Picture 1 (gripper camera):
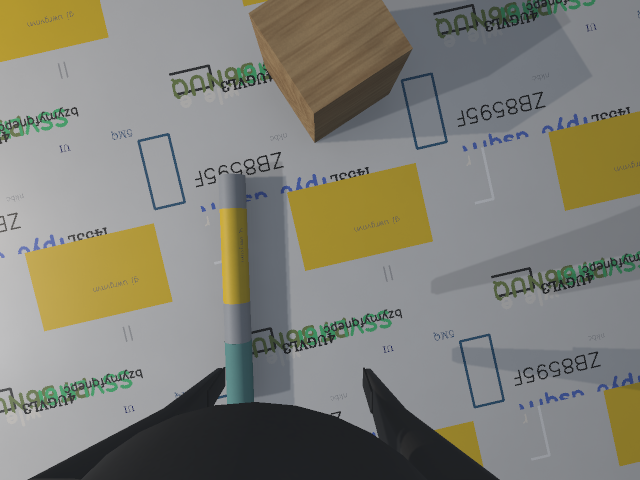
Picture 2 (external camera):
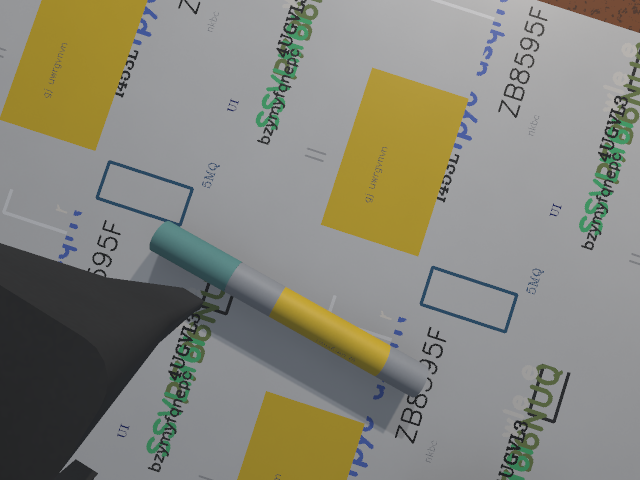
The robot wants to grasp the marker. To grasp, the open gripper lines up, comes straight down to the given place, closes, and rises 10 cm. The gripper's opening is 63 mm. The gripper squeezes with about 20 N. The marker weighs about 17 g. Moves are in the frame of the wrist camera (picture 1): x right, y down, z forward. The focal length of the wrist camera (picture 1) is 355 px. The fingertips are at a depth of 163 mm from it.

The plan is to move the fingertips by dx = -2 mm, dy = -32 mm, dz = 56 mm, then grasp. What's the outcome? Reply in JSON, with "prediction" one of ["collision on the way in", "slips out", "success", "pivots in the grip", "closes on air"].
{"prediction": "collision on the way in"}
